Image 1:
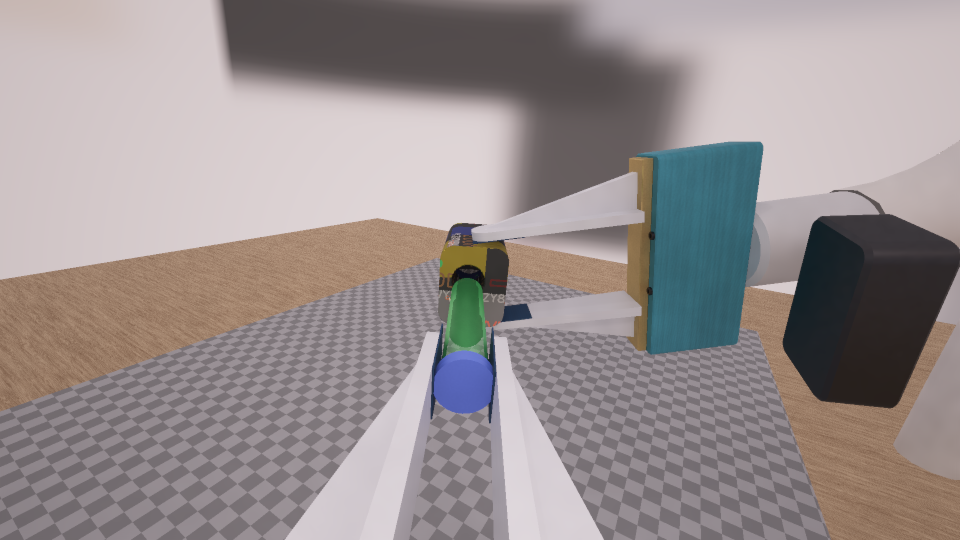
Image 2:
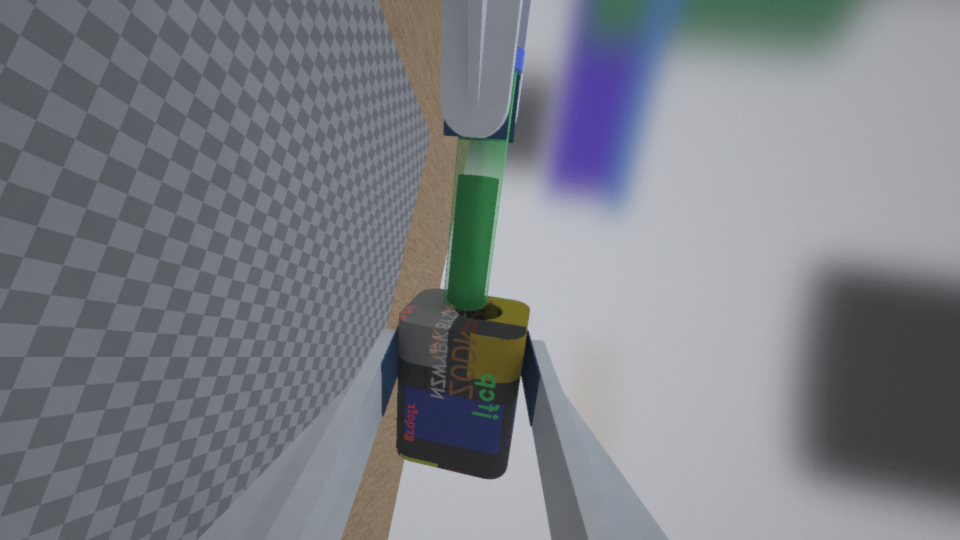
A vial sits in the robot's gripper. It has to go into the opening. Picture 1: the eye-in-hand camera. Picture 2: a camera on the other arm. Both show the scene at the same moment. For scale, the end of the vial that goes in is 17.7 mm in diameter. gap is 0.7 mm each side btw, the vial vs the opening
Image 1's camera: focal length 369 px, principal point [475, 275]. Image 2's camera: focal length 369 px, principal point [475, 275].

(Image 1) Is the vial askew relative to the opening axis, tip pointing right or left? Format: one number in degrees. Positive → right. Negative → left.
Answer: -1
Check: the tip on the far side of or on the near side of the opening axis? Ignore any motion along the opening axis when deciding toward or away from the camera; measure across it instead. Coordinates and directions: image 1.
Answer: Far side
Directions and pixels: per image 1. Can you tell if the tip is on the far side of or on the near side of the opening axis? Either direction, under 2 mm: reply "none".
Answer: Far side
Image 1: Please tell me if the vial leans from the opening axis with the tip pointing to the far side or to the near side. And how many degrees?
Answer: Far side, 2°
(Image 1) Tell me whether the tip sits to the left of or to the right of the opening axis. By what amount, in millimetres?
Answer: 0.0 mm
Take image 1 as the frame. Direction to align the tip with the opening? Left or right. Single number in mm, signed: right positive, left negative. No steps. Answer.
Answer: 0.0
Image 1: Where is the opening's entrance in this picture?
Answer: [467, 281]
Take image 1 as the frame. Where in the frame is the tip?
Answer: [467, 292]
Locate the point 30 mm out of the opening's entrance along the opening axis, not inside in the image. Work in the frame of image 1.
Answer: [466, 302]
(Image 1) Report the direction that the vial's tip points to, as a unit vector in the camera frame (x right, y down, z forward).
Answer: [-0.01, -0.31, 0.95]
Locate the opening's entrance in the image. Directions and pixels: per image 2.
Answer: [478, 309]
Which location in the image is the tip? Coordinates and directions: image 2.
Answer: [464, 303]
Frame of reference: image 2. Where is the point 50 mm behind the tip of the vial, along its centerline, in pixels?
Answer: [478, 178]
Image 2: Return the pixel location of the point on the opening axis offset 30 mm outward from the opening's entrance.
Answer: [485, 237]
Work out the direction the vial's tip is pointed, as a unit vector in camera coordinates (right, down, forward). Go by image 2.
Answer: [-0.11, 0.94, 0.33]
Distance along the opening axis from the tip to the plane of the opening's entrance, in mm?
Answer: 1.6 mm
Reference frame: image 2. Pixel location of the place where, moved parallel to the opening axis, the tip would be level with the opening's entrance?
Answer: [464, 306]
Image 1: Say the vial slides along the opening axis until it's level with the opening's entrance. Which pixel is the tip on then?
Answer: [467, 291]
